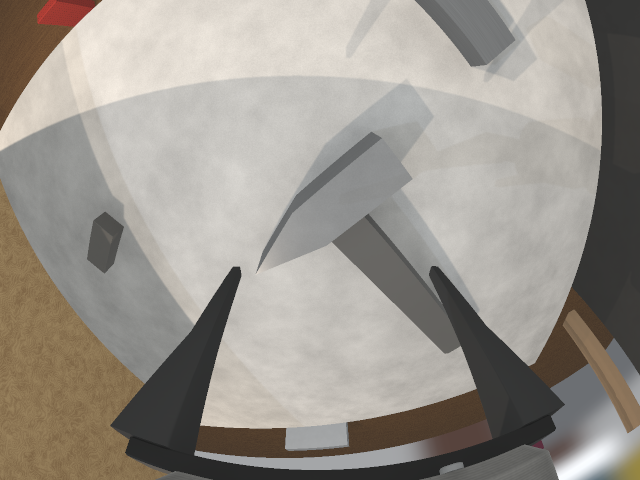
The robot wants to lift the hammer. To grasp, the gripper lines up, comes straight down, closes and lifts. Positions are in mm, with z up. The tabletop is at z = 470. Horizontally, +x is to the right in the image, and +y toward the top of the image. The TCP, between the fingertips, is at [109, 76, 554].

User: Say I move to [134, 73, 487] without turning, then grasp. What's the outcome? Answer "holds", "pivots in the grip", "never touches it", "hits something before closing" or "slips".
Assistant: hits something before closing

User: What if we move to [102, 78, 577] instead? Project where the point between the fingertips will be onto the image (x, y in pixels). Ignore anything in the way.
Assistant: [323, 306]

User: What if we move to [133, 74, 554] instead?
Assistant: [388, 275]

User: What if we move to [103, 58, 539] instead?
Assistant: [323, 282]

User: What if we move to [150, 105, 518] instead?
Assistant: [410, 187]

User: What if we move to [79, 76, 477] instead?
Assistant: [287, 206]

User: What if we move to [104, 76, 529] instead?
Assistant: [325, 244]

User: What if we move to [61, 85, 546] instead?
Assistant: [234, 246]

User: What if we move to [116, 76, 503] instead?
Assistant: [343, 222]
